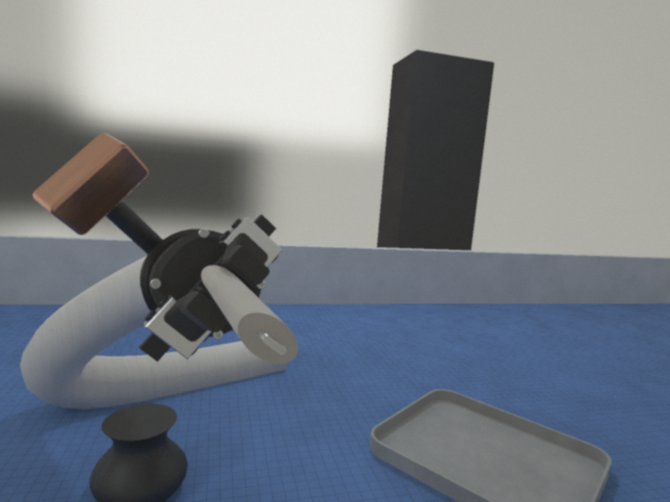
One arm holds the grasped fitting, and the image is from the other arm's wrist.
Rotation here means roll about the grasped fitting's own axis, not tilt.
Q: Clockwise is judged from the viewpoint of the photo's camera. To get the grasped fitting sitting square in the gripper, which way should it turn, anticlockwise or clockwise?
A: Clockwise

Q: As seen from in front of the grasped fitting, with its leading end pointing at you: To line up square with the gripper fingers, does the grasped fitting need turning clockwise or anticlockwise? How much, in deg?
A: Clockwise, 5°
